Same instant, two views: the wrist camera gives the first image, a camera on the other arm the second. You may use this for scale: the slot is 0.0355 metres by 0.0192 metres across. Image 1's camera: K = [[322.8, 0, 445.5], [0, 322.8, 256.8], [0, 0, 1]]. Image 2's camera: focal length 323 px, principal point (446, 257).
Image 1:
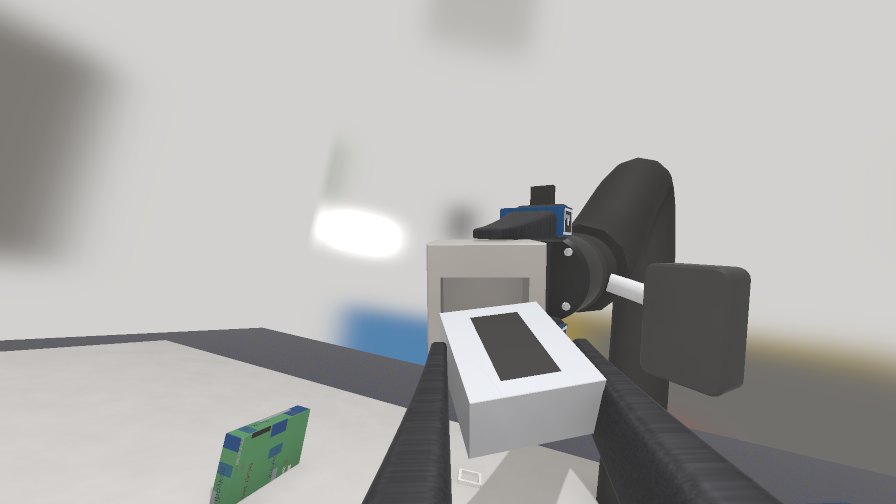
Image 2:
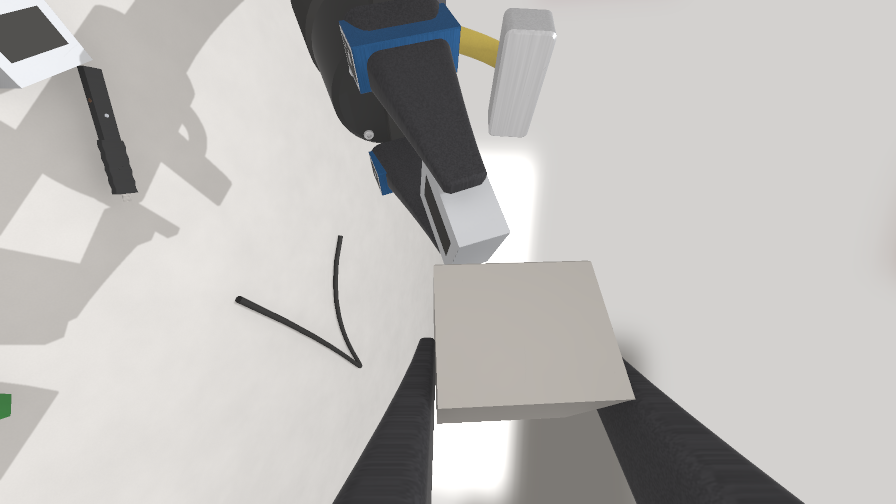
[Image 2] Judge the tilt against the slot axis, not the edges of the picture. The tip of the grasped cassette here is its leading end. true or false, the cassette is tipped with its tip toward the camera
false
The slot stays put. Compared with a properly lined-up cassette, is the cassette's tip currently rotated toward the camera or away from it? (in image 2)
The tip is rotated 18° away from the camera.
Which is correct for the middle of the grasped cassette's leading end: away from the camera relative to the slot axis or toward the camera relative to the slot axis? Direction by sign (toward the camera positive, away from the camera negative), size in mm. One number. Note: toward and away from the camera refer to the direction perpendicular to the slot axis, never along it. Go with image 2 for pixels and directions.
1.5
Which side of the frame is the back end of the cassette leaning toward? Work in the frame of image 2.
Left
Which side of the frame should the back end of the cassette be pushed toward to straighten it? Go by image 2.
Right
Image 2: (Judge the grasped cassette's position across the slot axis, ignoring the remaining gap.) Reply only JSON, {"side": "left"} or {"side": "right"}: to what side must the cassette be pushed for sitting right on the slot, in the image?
{"side": "right"}
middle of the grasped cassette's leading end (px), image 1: (488, 329)
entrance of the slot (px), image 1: (484, 301)
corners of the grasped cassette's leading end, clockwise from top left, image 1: (439, 313), (535, 301), (531, 344), (440, 357)
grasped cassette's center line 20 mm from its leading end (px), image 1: (509, 368)
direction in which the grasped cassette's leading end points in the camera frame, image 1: [-0.20, -0.37, 0.91]
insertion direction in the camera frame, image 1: [0.06, -0.10, 0.99]
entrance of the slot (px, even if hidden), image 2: (497, 296)
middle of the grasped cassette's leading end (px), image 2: (475, 255)
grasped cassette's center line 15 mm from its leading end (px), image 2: (462, 220)
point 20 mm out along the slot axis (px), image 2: (490, 248)
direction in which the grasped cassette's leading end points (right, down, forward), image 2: [0.32, 0.91, -0.25]
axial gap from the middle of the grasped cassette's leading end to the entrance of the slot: 16.8 mm
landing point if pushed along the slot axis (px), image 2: (479, 296)
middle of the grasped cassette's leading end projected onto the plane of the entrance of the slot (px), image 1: (485, 316)
